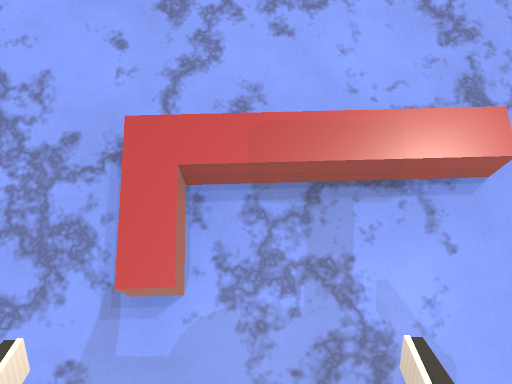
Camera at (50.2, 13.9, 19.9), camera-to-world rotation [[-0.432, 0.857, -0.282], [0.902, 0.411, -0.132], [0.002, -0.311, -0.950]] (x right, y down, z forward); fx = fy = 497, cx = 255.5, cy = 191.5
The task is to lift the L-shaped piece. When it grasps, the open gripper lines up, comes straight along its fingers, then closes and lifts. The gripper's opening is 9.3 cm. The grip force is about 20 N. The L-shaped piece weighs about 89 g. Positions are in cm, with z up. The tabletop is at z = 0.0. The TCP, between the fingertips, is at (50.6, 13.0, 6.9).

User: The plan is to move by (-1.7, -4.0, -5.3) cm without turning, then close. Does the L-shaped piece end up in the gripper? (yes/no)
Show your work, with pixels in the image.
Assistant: Open fingertips: (23, 260) and (275, 258)
Their height above the table: 1.6 cm
Way in: clear.
The fingers overlap it by 1.3 cm from their tips.
Width at the pads: 2.0 cm
Once gripped, the pads press on it head-on.
Weight: about 89 g
Center of mass: (278, 166)
The pads can hold that.
Answer: yes
